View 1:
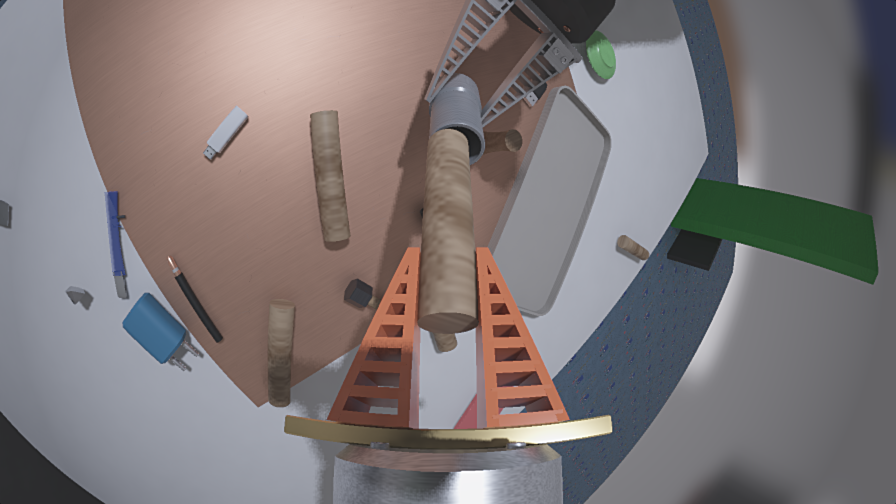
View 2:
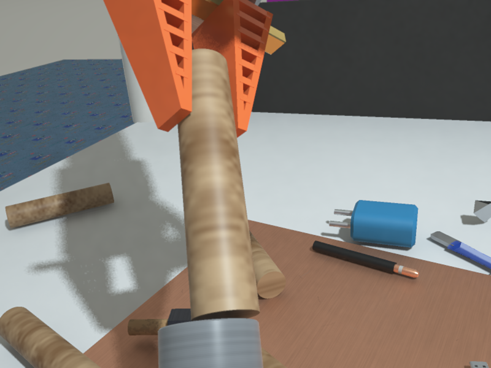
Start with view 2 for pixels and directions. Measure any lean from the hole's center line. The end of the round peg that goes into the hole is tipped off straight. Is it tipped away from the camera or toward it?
toward

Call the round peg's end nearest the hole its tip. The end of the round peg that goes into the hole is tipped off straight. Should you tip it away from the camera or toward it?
away

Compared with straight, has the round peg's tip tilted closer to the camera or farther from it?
Closer to the camera.

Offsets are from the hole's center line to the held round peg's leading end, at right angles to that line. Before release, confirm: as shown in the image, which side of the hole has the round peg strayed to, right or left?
Right

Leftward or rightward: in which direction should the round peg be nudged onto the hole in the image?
Leftward

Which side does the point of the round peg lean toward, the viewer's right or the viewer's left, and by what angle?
The viewer's right, 2°
